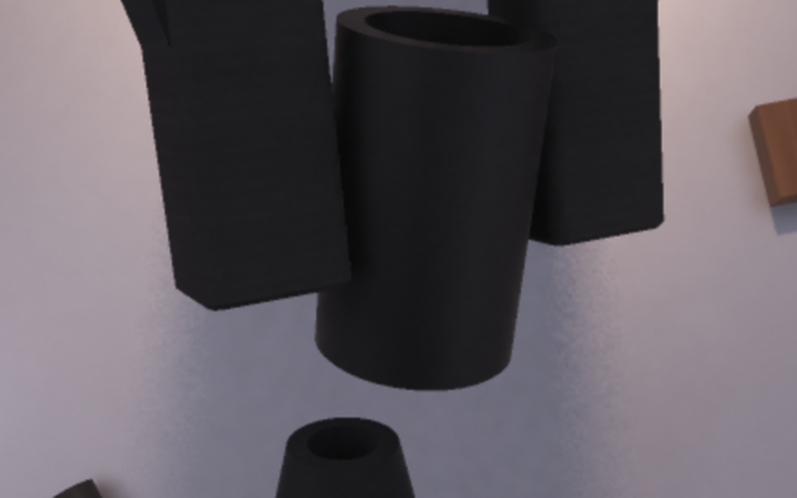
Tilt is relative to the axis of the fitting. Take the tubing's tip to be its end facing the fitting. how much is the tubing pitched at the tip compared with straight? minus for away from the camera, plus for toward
-3°
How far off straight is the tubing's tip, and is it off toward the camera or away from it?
3°, away from the camera
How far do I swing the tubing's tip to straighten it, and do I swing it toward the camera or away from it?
3°, toward the camera
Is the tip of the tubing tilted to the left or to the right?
The tip is tilted to the left.
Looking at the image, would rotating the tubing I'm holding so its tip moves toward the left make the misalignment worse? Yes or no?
Yes
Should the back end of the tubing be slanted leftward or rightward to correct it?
It should be slanted leftward.
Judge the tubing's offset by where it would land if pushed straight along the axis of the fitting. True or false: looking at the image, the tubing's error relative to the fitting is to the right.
True
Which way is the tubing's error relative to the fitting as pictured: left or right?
Right
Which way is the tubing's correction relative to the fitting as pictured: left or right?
Left
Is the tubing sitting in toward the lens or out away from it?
out
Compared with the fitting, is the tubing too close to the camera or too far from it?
Too far
